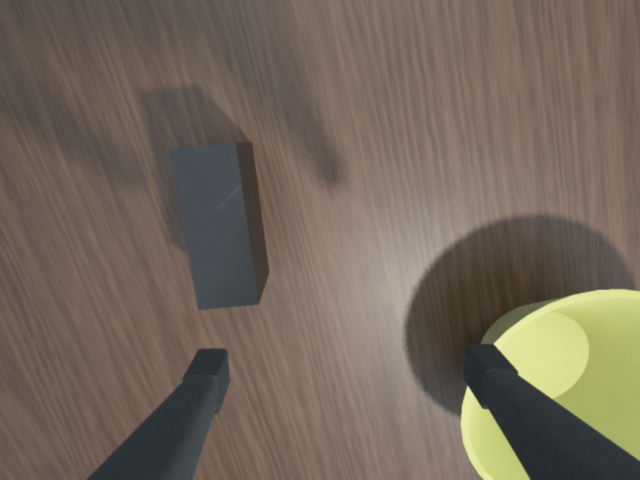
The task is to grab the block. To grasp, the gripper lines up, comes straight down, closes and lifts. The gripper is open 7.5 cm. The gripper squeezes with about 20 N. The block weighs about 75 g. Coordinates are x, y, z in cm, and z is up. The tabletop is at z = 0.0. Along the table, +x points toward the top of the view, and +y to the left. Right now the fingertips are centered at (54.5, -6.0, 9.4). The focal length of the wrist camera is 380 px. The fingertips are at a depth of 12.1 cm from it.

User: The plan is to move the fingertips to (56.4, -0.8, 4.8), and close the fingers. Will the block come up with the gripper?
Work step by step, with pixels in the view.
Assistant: Open fingertips: (125, 263) and (305, 261)
Their height above the table: 4.8 cm
Way in: clear.
Between the pads: nothing. They close 0.5 cm short of it.
Answer: No

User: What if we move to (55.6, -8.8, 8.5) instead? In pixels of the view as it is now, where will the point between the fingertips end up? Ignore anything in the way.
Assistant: (428, 318)

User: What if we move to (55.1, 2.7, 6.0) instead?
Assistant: (121, 303)

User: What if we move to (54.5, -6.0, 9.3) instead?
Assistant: (346, 361)

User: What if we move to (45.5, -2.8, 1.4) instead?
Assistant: (277, 423)

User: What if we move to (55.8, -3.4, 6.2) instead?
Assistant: (275, 288)

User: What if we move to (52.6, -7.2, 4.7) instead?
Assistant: (364, 341)

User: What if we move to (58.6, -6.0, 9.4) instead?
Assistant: (350, 237)
